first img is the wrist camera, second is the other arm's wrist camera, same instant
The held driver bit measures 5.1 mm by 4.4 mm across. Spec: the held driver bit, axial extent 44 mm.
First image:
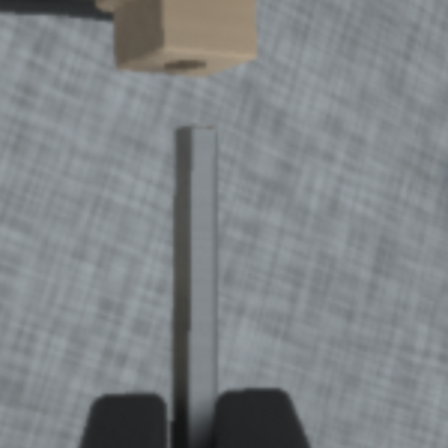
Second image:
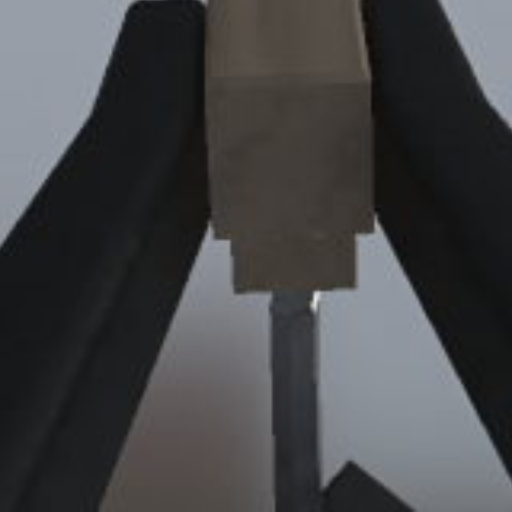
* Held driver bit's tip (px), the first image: (196, 128)
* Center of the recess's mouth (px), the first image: (185, 65)
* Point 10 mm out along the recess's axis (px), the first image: (188, 154)
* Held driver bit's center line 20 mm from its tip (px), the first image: (195, 315)
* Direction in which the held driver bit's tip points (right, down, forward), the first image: [0.01, -0.96, 0.28]
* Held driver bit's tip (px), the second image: (294, 295)
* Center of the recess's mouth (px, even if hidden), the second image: (292, 244)
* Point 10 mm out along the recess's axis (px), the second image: (295, 330)
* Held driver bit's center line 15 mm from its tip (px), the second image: (297, 424)
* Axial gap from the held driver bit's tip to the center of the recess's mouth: 7.1 mm
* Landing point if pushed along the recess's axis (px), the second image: (292, 235)
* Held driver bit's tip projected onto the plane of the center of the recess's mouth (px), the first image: (194, 65)
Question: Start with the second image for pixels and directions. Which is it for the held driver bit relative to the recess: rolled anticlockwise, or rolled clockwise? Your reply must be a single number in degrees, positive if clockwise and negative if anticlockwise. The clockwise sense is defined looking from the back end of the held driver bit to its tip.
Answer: -12
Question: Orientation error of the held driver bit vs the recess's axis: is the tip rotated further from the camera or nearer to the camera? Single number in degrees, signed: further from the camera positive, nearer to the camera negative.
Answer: 3
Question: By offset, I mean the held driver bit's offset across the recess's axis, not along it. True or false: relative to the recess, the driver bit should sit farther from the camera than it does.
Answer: False
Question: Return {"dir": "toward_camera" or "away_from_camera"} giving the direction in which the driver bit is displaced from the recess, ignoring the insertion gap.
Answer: {"dir": "away_from_camera"}
